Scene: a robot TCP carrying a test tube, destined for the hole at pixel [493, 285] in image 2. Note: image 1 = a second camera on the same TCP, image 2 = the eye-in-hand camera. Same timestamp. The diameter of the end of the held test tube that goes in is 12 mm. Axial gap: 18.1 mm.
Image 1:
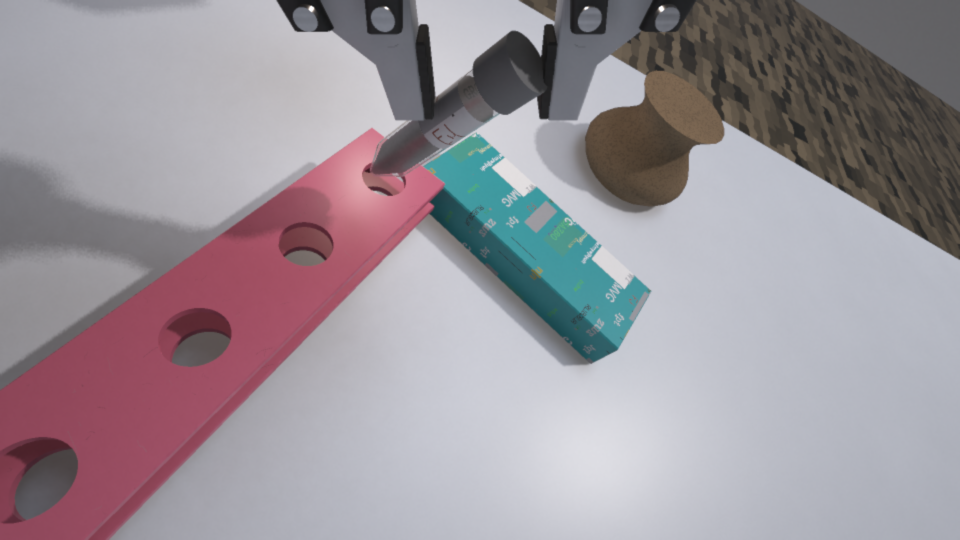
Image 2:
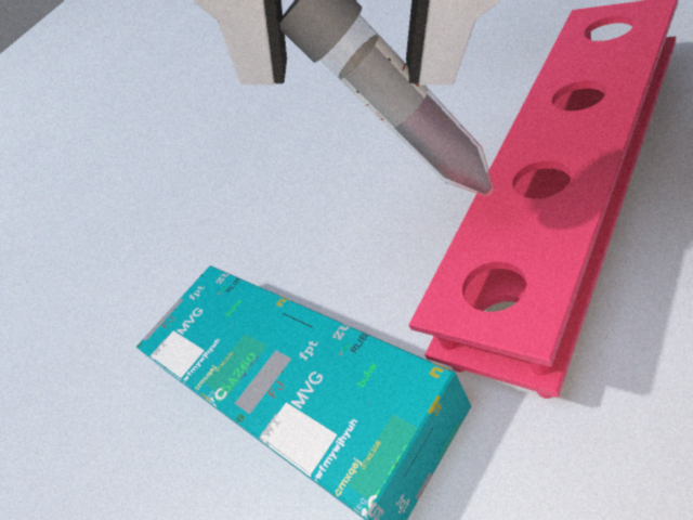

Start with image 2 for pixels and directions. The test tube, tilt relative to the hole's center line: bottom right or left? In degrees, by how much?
24 deg right

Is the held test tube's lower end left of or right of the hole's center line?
right

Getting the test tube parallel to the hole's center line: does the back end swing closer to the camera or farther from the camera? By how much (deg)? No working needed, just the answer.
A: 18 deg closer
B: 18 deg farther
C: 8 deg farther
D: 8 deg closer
D

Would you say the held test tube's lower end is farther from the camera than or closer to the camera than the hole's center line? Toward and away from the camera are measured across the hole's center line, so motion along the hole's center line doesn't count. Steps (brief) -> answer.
Image 2: bottom at (489, 191), hole at (493, 285)
Image 1: bottom at (374, 171), hole at (384, 178)
Let g be the gap along the axis, d the offset away from image 2's camera, and s the offset to the right in image 2
s ≈ 5.1 mm
In image 2 it looks 22.3 mm out along the axis: 0.63 g + 0.78 d - 0.02 s = 22.3
In image 1 it looks 0.9 mm out along the axis: 0.66 g - 0.75 d - 0.08 s = 0.9
Solving: g = 18.1 mm, d = 14.1 mm
=> farther

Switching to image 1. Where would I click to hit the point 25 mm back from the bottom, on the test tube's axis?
(423, 136)

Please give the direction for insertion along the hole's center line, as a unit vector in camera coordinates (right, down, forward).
[-0.38, 0.47, 0.80]

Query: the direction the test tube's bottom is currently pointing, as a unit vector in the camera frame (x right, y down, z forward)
[-0.71, 0.24, 0.66]

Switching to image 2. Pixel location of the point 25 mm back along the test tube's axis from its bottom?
(422, 123)

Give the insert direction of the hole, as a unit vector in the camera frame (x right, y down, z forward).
[0.38, 0.64, 0.67]

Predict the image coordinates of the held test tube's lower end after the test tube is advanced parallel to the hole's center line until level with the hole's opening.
(502, 240)

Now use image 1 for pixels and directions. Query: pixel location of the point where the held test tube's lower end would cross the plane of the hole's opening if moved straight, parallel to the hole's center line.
(364, 205)

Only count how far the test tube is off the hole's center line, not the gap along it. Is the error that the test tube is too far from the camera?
No

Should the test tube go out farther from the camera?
Yes
